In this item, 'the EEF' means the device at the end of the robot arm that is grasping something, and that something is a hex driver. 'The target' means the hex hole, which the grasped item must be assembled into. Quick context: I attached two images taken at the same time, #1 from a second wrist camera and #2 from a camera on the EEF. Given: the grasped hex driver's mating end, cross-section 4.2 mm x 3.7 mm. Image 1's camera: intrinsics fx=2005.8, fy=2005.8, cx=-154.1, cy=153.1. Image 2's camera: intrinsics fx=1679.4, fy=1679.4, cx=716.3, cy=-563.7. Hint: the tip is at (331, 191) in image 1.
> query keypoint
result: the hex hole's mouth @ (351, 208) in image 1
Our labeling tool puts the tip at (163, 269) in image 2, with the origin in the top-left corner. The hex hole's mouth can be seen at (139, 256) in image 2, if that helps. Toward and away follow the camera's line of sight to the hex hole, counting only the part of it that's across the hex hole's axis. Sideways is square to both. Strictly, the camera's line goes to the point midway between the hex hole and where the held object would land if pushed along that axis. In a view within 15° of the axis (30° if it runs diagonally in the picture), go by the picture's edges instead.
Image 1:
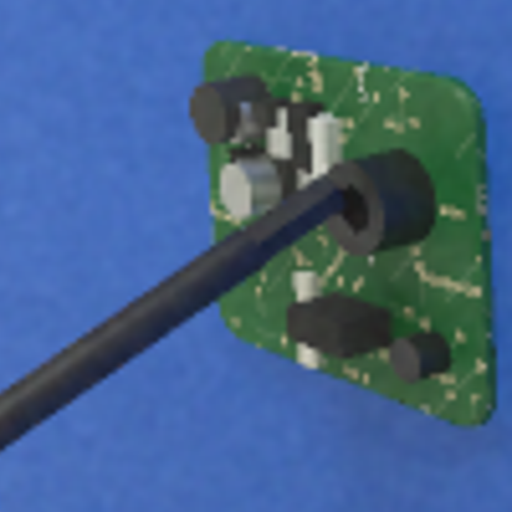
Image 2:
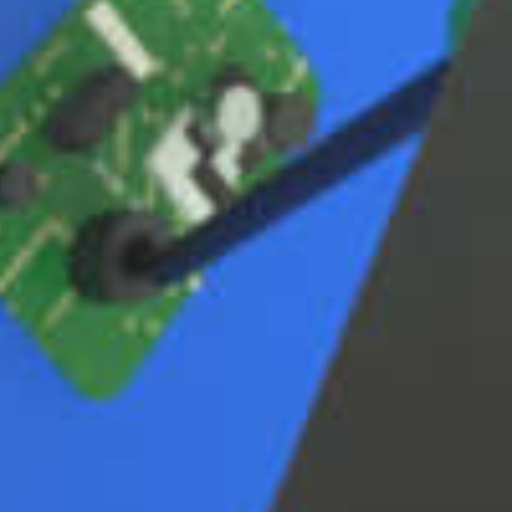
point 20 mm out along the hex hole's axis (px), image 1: (169, 252)
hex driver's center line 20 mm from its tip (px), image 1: (165, 307)
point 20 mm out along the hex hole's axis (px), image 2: (267, 255)
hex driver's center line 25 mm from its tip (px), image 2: (268, 201)
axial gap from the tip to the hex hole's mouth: 2.1 mm
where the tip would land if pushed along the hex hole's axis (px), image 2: (151, 270)
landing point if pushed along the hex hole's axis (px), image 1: (350, 187)
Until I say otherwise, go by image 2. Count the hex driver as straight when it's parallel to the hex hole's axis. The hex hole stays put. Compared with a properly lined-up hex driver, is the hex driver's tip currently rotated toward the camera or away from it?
The tip is rotated 16° away from the camera.
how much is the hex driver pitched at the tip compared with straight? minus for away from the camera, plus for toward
-16°
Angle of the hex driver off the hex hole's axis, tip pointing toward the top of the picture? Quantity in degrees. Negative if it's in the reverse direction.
-13
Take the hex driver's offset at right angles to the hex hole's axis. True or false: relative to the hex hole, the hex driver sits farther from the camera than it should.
True
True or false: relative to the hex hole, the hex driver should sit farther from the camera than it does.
False
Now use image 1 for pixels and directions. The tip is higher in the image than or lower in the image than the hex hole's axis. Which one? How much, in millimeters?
2.0 mm higher
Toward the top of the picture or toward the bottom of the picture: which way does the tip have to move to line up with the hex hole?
down
